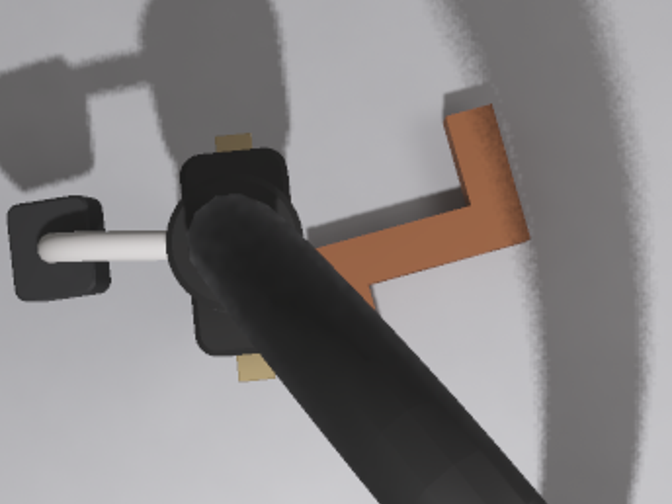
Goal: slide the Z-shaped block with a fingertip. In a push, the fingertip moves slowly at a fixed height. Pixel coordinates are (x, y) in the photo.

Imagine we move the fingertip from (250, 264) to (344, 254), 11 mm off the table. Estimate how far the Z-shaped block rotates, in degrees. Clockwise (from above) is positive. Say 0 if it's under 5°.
0
